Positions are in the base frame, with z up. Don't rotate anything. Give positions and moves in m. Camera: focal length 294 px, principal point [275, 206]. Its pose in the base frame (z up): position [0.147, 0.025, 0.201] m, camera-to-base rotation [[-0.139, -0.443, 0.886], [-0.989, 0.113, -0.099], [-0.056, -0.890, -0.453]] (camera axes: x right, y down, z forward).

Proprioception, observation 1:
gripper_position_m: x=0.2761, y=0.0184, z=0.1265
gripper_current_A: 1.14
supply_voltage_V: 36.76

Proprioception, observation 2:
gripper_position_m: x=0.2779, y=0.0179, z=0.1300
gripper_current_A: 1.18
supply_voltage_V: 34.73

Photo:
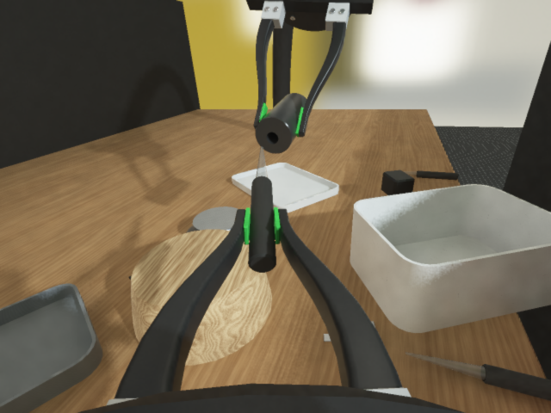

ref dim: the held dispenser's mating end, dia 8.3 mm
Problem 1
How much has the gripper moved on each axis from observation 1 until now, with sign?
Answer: x=0.0018, y=-0.0005, z=0.0035

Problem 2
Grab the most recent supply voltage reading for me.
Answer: 34.73 V

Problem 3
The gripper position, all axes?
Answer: x=0.2779, y=0.0179, z=0.1300

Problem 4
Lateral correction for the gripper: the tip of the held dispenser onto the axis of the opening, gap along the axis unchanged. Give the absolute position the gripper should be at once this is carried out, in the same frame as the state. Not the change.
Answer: x=0.2794, y=0.0196, z=0.1253
